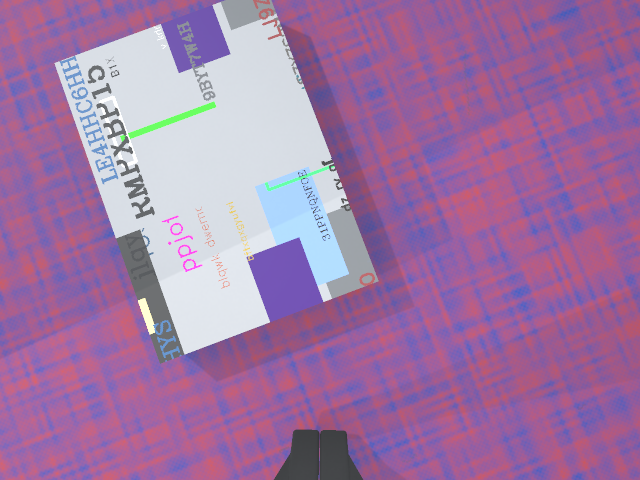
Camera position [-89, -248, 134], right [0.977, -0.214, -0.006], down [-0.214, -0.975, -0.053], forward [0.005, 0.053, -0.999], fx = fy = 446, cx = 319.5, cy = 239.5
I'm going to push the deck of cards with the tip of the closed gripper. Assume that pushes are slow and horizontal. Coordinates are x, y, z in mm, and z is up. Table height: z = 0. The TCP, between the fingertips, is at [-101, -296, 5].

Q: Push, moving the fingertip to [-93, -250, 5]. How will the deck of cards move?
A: It slides, and turns counterclockwise by about 5° (seen from above).
